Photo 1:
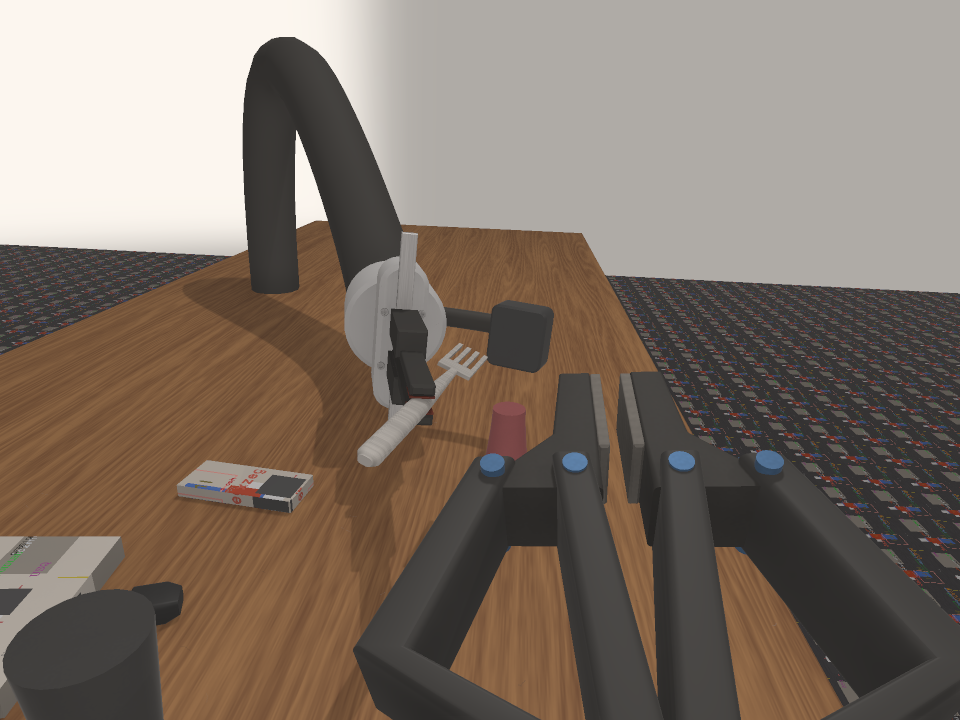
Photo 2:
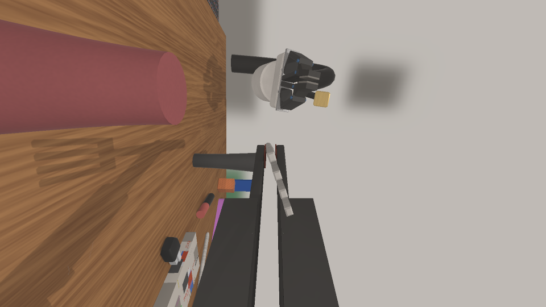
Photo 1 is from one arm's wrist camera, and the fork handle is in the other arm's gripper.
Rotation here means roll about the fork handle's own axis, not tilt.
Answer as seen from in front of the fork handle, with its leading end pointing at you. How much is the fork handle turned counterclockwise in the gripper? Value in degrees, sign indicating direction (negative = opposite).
-17
